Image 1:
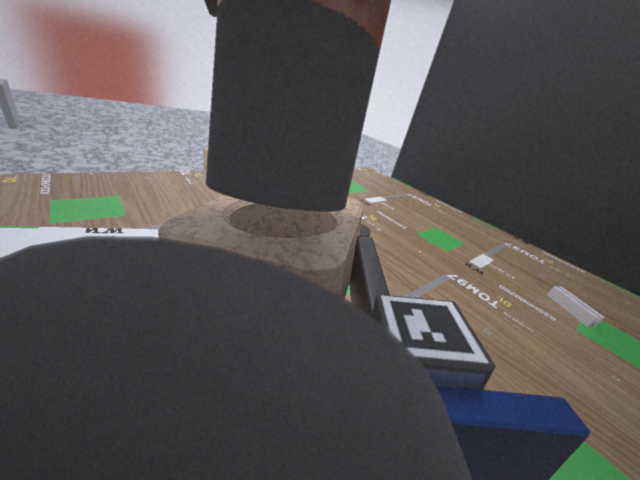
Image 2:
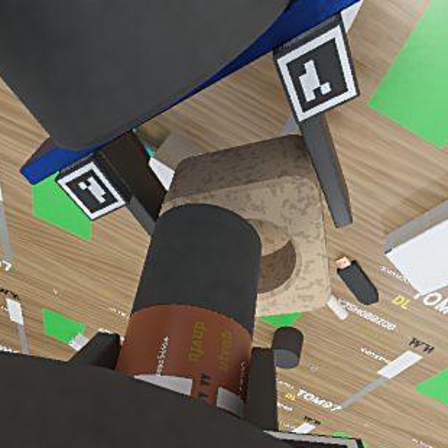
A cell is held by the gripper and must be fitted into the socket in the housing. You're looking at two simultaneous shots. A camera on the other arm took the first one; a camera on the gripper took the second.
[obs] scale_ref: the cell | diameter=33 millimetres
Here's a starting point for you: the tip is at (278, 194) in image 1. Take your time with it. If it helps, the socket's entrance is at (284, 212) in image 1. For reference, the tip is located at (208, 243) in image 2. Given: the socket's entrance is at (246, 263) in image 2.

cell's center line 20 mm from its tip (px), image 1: (291, 105)
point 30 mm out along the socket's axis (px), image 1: (287, 113)
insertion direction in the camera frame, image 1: [-0.08, 0.90, 0.42]
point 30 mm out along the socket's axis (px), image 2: (239, 328)
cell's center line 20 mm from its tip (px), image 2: (198, 299)
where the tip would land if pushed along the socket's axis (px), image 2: (213, 220)
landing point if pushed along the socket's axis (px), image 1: (278, 239)

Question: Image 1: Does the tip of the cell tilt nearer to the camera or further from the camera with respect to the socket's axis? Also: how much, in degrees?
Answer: 8 degrees nearer

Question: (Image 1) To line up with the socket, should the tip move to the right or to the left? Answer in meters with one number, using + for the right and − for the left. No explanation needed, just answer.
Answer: 0.002

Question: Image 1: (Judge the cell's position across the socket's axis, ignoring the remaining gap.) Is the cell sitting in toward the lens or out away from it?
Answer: in

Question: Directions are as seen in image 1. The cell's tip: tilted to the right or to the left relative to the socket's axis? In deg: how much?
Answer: 7 degrees left

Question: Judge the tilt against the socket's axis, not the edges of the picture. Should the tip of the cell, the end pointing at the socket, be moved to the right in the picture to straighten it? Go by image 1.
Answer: Yes

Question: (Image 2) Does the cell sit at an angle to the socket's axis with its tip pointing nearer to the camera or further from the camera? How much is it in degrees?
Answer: 10 degrees nearer
